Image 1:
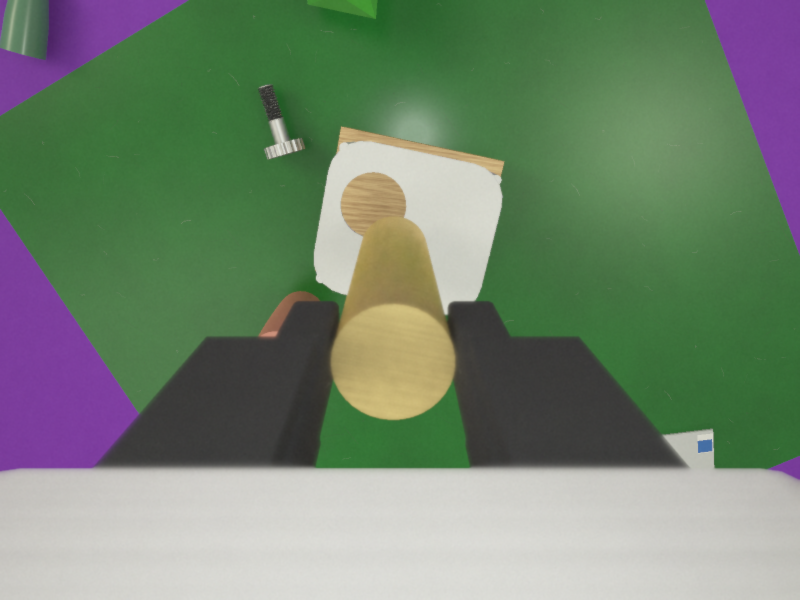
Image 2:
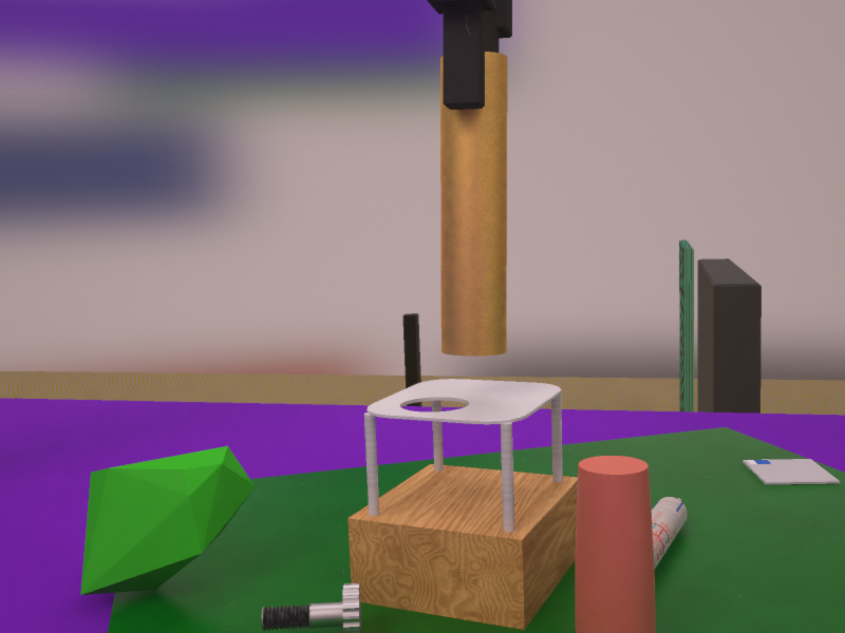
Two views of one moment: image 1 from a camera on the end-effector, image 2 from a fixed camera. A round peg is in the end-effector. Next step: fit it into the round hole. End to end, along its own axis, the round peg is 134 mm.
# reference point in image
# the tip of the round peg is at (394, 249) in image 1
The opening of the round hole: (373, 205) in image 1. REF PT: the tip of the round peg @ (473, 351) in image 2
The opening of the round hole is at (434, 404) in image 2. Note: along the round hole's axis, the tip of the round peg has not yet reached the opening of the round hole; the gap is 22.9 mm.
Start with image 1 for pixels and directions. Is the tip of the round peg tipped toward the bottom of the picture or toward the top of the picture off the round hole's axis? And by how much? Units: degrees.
Up, 1 degree

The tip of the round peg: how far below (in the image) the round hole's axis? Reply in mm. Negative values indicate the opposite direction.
17

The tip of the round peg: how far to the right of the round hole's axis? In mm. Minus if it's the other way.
11

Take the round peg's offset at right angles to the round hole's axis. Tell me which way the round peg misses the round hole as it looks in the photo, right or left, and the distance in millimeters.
Right, 11 millimeters

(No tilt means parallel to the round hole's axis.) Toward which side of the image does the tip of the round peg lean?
Left

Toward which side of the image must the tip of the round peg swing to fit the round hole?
Right
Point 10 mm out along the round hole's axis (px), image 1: (371, 208)
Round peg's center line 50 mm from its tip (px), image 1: (393, 276)
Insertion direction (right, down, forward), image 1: [0.03, -0.25, 0.97]
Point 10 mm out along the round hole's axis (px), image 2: (433, 383)
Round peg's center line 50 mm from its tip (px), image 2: (473, 244)
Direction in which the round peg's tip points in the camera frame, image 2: [0.01, 1.00, 0.10]
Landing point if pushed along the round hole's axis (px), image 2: (475, 399)
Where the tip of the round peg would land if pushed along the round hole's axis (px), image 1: (395, 240)

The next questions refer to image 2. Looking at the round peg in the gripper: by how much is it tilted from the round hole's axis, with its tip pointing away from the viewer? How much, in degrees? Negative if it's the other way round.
-1

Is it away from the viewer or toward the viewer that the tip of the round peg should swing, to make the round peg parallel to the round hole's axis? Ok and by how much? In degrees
Away, 1 degree
